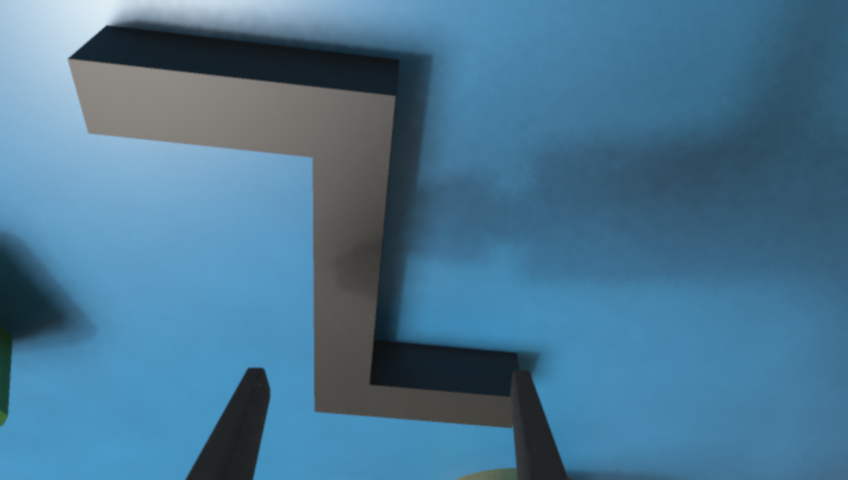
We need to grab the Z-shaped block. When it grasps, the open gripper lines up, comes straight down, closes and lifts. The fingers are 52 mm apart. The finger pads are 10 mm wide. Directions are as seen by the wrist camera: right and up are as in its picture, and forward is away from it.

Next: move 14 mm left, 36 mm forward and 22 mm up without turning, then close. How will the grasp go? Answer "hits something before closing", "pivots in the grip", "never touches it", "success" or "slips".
success

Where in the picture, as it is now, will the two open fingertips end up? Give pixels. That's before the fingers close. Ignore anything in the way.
[249, 267] and [439, 268]

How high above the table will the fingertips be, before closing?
8 mm
